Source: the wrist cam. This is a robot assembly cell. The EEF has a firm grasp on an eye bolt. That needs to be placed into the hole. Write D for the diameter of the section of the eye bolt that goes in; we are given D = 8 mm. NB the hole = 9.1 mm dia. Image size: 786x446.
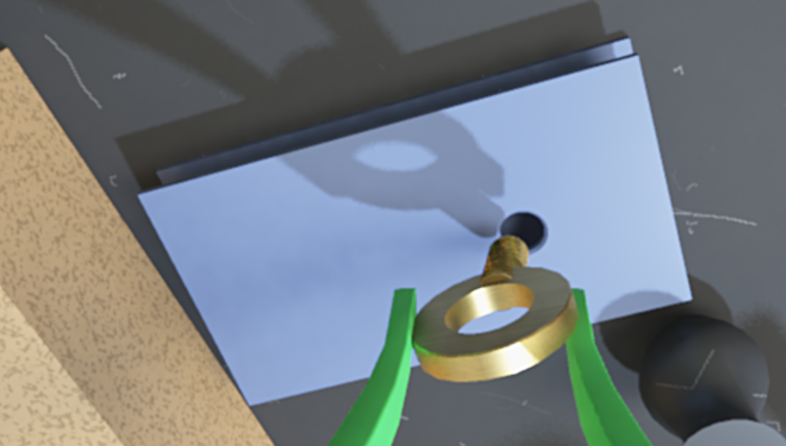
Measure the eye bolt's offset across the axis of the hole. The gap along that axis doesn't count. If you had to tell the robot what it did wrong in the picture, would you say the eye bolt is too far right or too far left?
I'd say it's too far left.
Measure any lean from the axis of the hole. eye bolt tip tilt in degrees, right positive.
7
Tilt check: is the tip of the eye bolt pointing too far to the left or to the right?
right
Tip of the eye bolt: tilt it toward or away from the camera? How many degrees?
Toward, 3°
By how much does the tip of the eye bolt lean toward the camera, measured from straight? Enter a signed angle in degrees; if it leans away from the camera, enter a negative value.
-3°
